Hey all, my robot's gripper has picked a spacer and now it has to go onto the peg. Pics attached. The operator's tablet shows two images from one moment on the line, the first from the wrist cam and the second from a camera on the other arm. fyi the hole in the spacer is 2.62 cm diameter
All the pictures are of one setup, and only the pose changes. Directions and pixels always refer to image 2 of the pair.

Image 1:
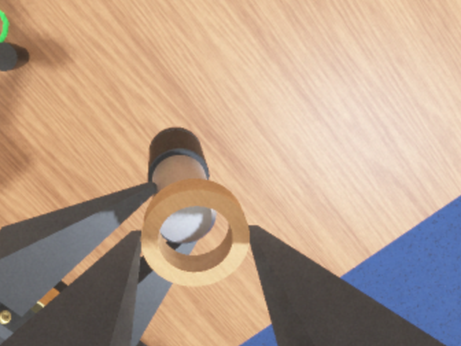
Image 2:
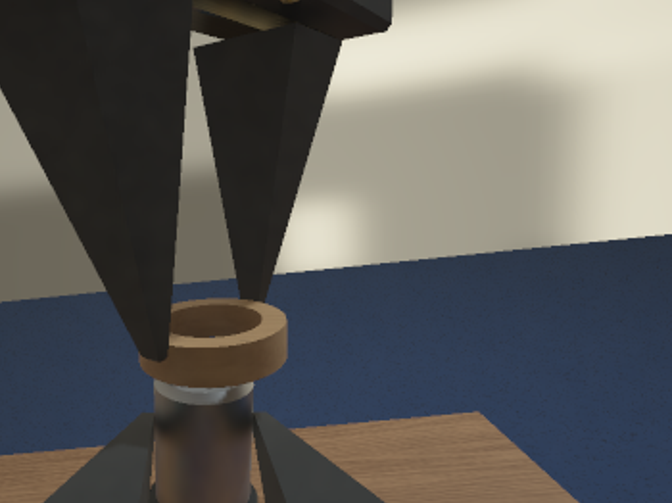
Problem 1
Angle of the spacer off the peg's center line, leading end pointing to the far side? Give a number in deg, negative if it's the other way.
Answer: 1
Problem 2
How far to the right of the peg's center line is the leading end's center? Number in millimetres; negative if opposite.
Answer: 2.3
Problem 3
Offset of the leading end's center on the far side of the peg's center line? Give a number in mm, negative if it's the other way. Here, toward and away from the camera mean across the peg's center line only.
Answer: 2.5

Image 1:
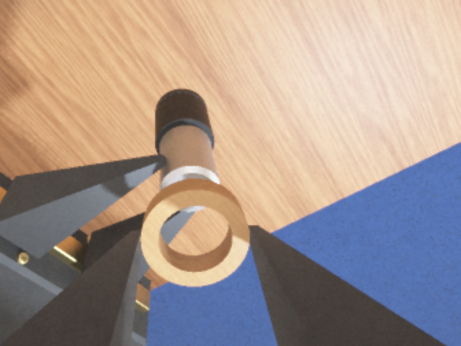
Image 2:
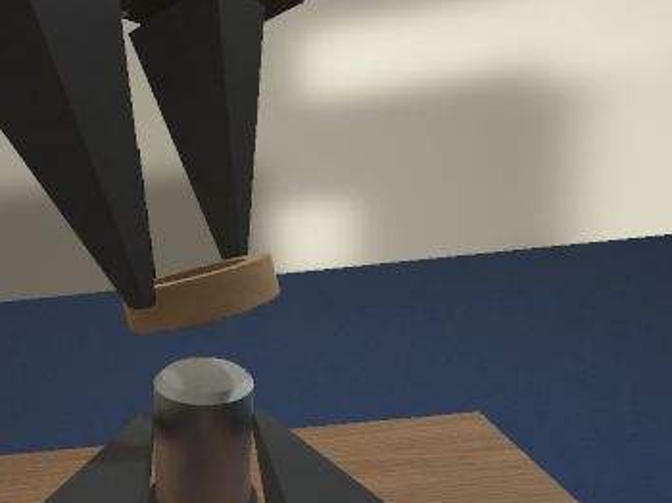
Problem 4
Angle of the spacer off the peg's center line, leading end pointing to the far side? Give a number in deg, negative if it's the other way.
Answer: -8
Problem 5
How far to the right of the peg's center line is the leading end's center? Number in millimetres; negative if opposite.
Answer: 0.1
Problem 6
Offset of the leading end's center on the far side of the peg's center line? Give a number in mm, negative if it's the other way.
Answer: -0.1

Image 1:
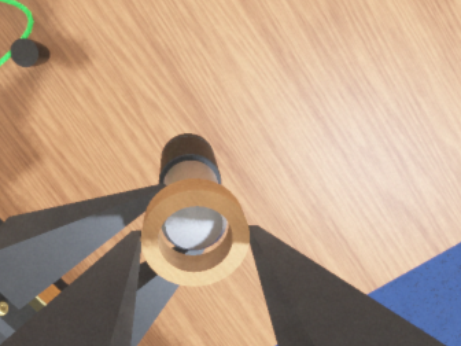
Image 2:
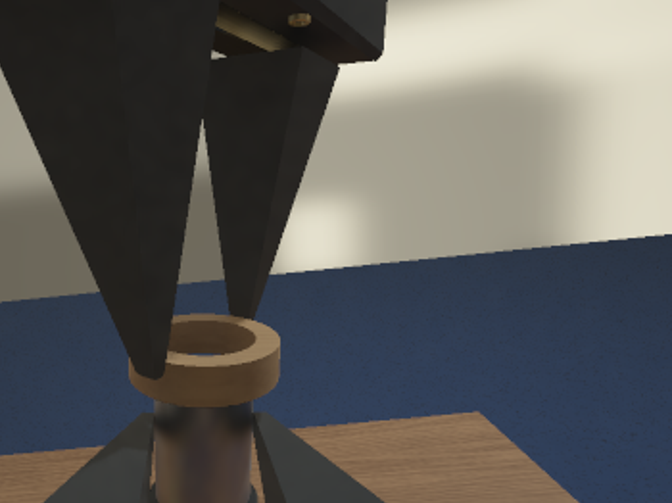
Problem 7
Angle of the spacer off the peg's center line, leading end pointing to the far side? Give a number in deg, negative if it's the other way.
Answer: 0
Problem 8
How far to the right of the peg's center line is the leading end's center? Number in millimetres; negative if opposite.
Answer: 0.0
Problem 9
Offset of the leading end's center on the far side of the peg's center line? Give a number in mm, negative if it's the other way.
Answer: -0.1

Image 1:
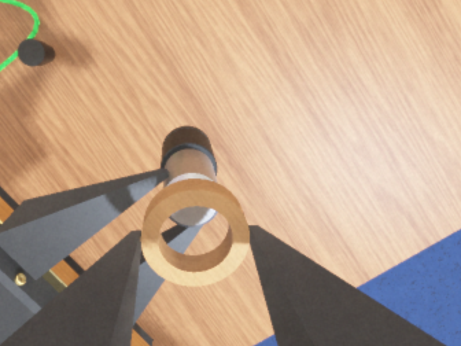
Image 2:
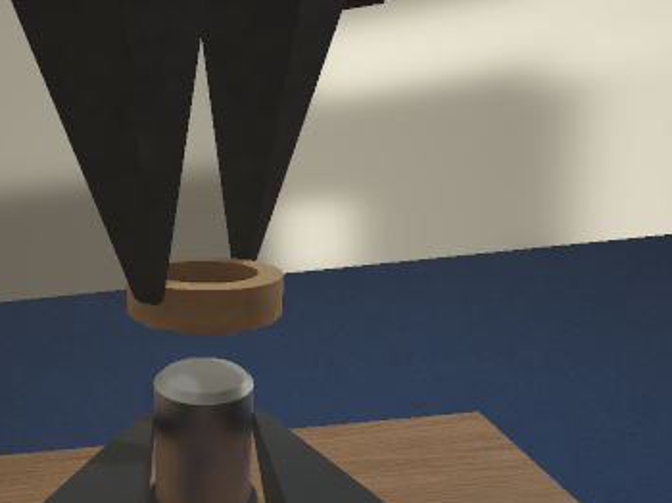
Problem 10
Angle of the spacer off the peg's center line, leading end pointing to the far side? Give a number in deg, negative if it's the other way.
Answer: 0
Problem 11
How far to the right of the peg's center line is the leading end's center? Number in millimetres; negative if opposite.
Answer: 0.0
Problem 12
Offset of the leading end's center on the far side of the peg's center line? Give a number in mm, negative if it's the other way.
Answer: 0.0

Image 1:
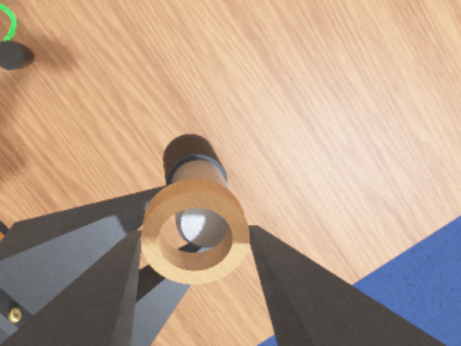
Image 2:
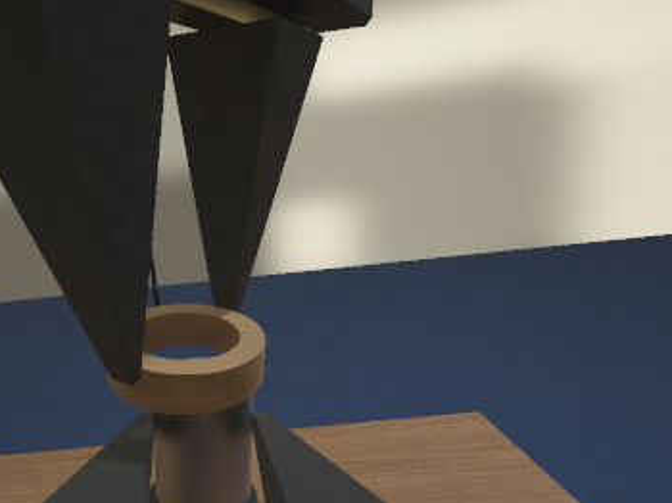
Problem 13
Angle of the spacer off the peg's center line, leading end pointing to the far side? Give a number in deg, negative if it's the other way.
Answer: 6
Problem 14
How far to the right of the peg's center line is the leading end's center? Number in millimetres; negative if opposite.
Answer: -4.6
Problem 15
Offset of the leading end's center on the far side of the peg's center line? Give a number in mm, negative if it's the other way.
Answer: -4.3
